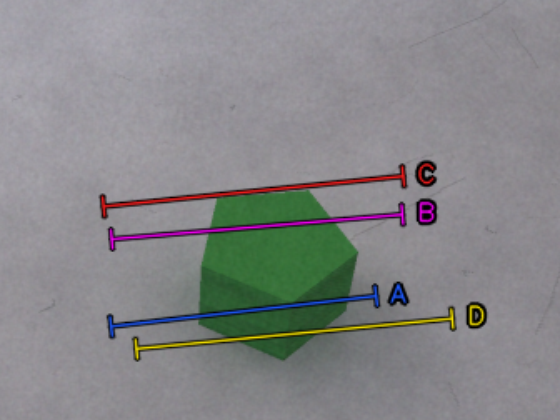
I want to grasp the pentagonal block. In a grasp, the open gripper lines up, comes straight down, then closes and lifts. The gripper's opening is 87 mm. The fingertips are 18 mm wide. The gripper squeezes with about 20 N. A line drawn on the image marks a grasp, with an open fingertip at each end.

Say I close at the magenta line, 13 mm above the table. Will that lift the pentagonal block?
Yes
